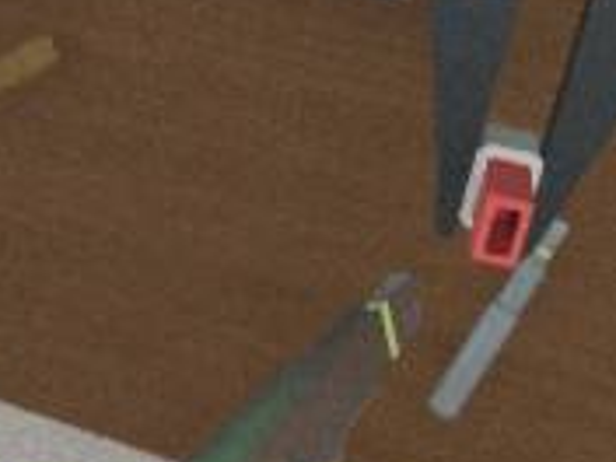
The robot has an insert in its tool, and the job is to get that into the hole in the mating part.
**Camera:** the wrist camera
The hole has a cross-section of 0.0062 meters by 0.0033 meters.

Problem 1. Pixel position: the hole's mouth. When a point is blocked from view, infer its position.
[502, 232]

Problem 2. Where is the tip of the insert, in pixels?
[406, 298]

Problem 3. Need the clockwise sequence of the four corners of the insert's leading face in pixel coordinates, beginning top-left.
[389, 274], [413, 271], [423, 321], [400, 324]

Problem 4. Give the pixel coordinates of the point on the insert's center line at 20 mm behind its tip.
[348, 367]

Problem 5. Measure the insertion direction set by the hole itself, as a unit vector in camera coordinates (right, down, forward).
[0.16, -0.51, 0.84]

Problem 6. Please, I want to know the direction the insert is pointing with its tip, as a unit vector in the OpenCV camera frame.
[0.37, -0.44, 0.82]

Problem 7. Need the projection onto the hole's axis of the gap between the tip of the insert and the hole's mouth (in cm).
3.00

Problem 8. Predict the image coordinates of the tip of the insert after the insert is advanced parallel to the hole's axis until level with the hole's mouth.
[418, 204]

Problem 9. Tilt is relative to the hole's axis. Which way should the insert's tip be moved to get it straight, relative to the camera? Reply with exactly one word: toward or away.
toward

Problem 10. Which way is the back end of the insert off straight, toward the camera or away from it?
Toward the camera, by 3°.

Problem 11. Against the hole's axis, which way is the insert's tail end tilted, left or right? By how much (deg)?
13° left

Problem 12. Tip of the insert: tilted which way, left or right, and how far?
13° to the right

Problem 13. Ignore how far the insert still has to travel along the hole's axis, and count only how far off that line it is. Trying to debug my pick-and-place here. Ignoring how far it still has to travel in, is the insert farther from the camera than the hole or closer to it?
Closer

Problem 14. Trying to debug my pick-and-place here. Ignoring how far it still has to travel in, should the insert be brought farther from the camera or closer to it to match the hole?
Farther

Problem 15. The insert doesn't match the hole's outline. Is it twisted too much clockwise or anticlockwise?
anticlockwise

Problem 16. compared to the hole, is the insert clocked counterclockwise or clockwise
counterclockwise

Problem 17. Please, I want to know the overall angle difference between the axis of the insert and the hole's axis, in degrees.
13
